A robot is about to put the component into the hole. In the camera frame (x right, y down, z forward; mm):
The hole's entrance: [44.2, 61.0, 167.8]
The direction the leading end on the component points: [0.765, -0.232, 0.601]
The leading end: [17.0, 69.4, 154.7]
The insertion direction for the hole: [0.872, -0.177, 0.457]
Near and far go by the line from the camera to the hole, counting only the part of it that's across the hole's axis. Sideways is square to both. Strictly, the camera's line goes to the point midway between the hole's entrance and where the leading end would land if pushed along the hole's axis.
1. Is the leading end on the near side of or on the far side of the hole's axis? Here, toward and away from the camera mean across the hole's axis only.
Far side

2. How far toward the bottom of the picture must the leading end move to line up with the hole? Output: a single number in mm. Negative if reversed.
-1.8

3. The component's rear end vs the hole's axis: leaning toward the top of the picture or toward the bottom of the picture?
Down

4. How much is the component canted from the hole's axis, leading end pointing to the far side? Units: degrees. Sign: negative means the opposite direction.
7
